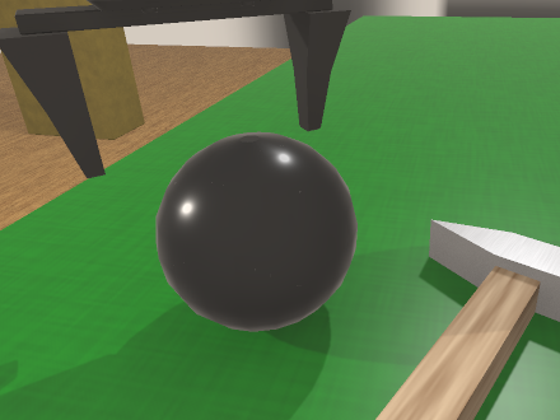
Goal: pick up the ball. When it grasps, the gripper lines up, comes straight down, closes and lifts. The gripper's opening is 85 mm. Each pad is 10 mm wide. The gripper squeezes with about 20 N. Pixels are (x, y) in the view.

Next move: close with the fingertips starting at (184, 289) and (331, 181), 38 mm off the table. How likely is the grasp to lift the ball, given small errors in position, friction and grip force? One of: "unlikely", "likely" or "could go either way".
likely
